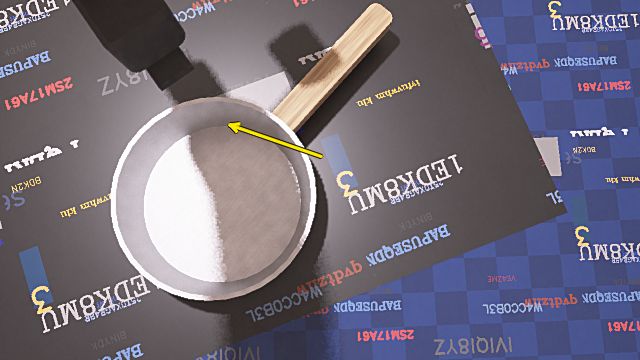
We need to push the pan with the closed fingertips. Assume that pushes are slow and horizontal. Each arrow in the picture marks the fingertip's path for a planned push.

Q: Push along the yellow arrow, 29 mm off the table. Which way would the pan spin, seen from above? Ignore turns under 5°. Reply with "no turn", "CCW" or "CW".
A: CCW
